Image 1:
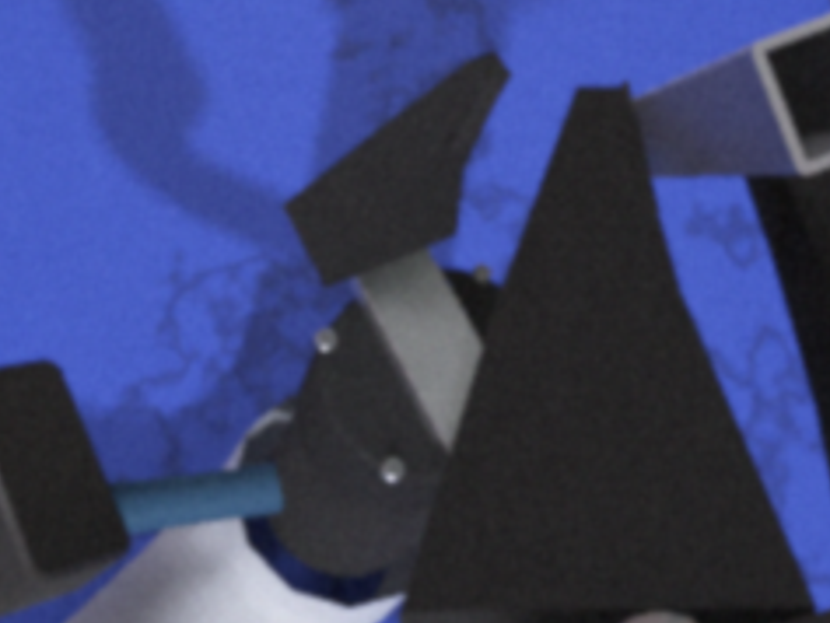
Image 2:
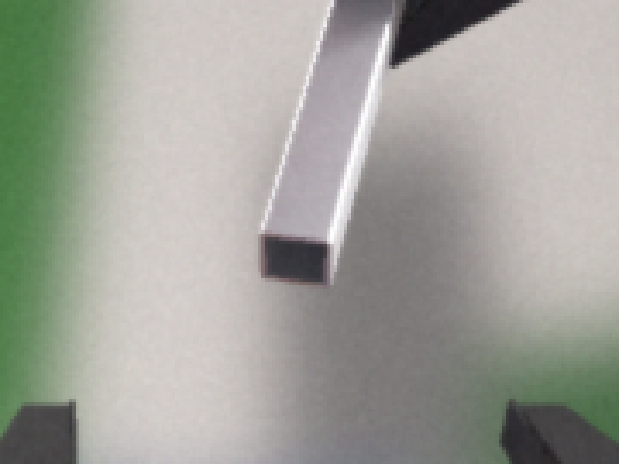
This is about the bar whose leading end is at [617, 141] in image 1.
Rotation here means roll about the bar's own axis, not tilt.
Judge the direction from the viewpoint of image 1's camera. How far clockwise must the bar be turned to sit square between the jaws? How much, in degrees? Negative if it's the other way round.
+21

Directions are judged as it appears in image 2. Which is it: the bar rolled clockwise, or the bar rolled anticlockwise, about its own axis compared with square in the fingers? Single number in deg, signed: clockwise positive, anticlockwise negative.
+21

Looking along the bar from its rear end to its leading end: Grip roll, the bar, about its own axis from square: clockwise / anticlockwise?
Anticlockwise
